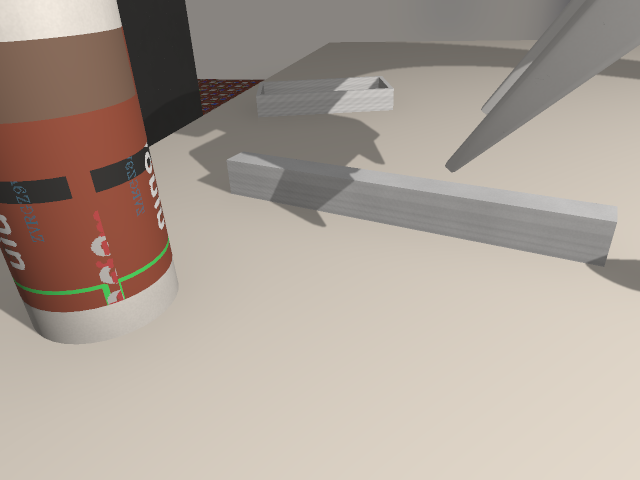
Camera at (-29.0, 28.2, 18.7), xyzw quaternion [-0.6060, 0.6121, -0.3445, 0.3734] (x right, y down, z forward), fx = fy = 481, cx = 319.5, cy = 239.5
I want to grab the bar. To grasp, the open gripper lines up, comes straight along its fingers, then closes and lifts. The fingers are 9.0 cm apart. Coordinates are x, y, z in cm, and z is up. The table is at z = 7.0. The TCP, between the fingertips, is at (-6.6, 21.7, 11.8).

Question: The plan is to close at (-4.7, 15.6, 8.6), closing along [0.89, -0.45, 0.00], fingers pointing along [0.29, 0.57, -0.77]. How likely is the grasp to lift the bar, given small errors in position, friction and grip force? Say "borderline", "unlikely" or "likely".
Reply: unlikely
